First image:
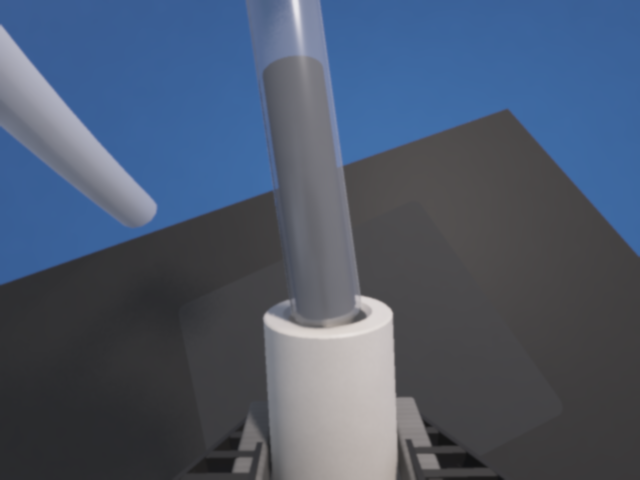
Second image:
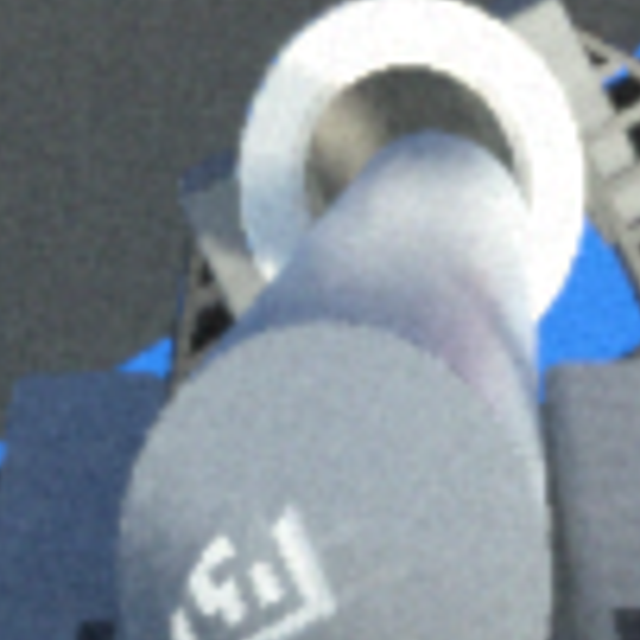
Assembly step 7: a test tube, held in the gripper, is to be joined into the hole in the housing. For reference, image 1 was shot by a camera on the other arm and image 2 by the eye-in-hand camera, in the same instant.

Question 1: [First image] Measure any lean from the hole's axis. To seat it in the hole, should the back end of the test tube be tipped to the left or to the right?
right
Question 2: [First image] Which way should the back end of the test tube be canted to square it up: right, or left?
It should be canted right.
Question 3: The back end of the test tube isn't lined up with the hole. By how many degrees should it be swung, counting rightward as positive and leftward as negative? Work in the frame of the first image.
+5°
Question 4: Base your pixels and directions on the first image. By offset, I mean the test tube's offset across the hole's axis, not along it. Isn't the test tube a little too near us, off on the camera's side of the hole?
Yes
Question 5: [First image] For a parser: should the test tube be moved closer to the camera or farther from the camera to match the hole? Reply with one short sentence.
It should be moved farther from the camera.
